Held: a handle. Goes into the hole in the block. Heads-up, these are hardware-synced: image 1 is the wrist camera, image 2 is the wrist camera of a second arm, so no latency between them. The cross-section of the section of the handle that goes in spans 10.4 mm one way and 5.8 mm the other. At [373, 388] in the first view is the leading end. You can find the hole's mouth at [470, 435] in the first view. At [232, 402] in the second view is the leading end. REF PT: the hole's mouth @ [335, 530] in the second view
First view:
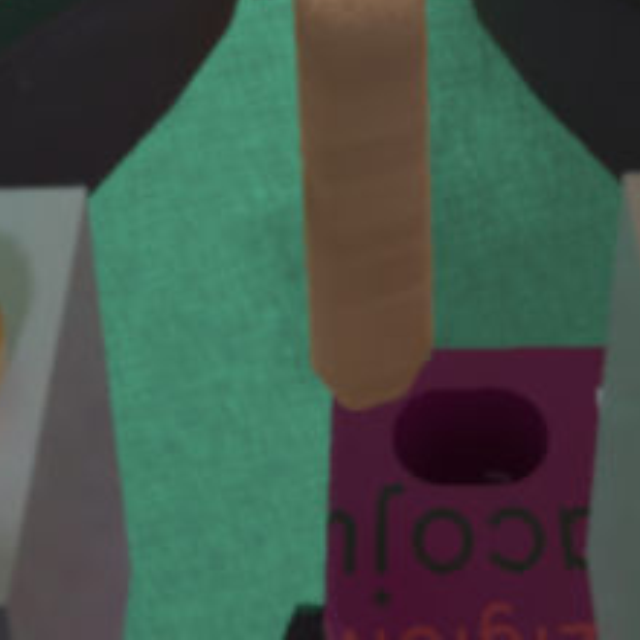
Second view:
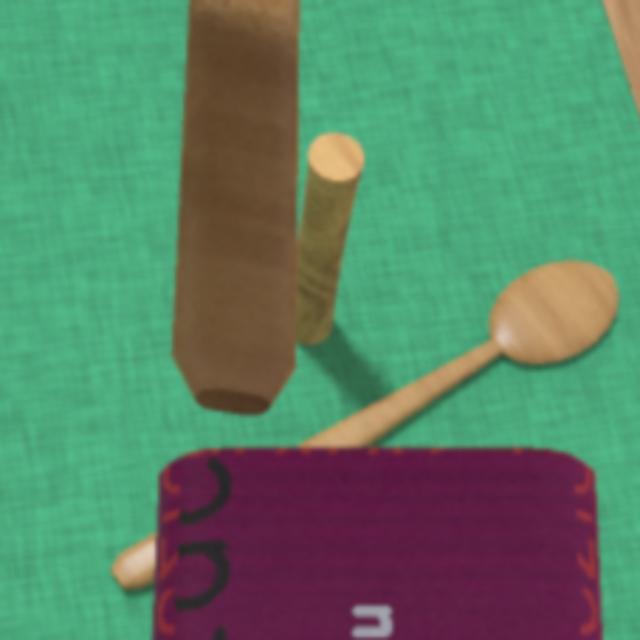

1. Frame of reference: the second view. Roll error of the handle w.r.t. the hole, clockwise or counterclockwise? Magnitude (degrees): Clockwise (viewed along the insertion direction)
20° counterclockwise

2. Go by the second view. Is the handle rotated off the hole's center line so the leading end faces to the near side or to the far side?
near side

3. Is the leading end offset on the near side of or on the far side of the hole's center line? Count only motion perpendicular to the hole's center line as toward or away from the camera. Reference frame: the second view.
near side

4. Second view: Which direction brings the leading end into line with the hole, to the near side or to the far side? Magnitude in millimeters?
2.3 mm to the far side
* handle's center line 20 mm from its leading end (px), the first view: [366, 188]
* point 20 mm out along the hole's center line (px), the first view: [473, 272]
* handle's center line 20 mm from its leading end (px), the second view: [238, 203]
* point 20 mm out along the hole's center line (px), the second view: [337, 307]
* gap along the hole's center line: 10.0 mm
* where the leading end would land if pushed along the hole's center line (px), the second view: [229, 518]
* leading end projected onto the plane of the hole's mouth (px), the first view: [375, 467]

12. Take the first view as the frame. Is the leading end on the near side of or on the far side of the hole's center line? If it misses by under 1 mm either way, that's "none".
near side

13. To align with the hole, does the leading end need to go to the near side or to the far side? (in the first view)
far side
